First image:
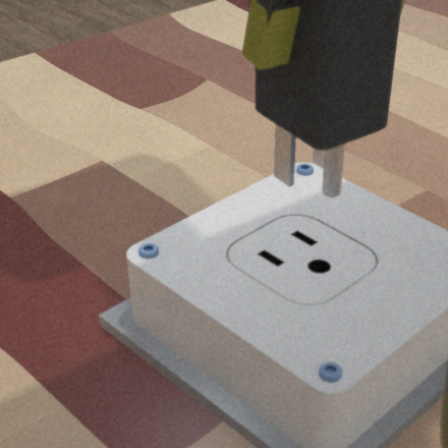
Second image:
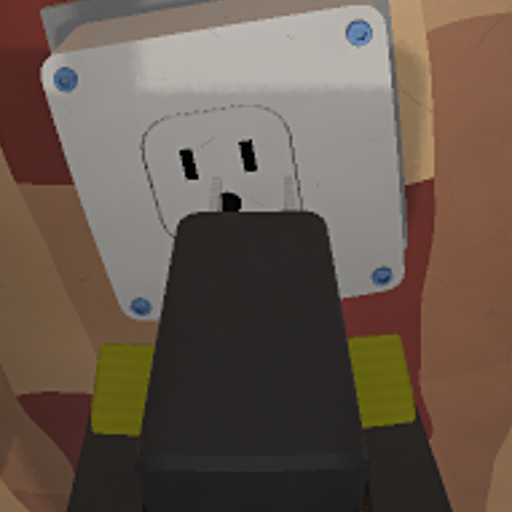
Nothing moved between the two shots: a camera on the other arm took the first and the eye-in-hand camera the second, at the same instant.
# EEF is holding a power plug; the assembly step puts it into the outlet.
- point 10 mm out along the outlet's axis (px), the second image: (220, 207)
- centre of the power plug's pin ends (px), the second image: (253, 213)
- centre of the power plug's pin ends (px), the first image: (316, 183)

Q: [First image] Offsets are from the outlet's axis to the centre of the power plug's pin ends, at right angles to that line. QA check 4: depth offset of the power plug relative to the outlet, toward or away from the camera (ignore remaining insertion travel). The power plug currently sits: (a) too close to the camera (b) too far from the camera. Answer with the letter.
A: b

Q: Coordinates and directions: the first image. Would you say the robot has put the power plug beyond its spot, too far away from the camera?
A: Yes
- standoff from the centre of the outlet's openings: 17.9 mm
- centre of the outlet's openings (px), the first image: (302, 256)
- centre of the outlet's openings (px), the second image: (223, 181)
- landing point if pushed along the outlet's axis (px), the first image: (312, 241)
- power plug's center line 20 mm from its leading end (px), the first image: (320, 110)
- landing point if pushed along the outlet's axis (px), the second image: (253, 165)

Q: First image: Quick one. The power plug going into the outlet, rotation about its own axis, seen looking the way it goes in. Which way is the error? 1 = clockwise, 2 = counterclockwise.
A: 1

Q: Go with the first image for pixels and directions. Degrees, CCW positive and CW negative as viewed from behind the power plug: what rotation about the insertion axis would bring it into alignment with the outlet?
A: 9°
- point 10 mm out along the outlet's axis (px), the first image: (304, 224)

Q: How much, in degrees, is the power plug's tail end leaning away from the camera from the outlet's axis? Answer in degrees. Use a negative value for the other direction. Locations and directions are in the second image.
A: 0
